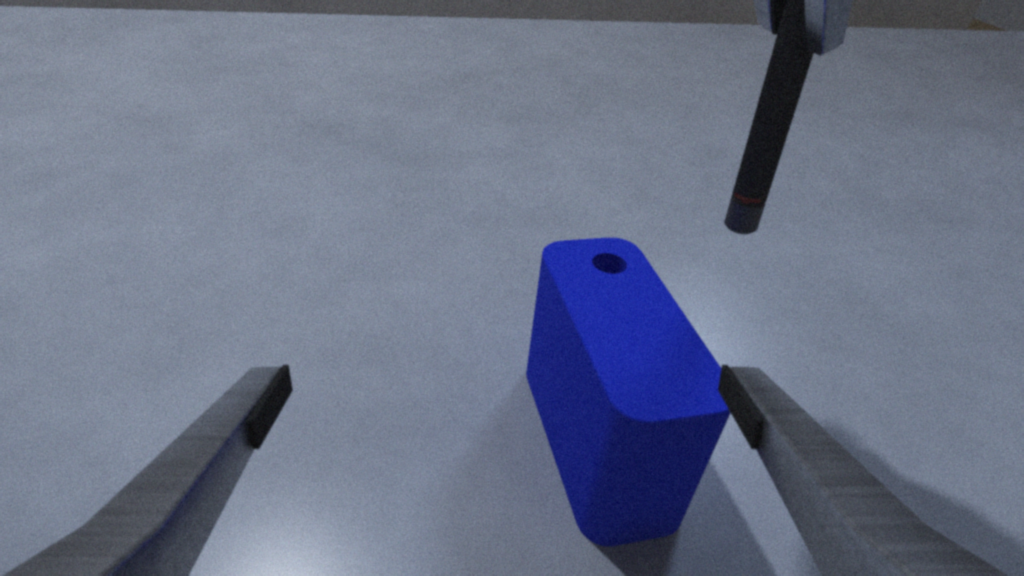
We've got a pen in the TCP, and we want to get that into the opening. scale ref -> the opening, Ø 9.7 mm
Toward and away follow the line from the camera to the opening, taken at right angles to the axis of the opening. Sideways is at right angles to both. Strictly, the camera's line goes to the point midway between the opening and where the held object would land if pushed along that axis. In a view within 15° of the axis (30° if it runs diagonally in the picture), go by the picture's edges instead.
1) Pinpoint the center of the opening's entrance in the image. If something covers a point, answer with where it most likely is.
[609, 263]
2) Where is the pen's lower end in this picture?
[739, 228]
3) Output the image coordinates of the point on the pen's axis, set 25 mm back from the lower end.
[766, 139]
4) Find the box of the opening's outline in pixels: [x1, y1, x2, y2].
[592, 253, 627, 273]
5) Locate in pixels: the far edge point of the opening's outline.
[613, 254]
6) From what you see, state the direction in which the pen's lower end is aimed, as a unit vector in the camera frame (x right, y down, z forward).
[-0.05, 0.82, 0.57]
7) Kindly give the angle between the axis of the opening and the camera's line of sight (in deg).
55.7 degrees
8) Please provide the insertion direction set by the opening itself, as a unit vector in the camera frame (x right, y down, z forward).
[-0.07, 0.79, 0.61]
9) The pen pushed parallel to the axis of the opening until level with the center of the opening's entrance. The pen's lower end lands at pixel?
[727, 262]
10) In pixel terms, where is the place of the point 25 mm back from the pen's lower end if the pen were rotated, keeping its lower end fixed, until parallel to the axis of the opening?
[771, 141]
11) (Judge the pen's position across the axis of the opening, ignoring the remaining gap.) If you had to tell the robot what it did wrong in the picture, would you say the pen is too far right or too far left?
I'd say it's too far right.
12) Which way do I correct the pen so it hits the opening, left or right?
left
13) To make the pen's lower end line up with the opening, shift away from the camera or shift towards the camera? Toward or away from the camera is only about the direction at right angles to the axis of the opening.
towards
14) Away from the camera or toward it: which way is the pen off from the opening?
away
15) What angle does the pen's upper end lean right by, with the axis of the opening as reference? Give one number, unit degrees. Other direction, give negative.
-2.5
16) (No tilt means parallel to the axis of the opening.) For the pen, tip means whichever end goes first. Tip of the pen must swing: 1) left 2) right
1
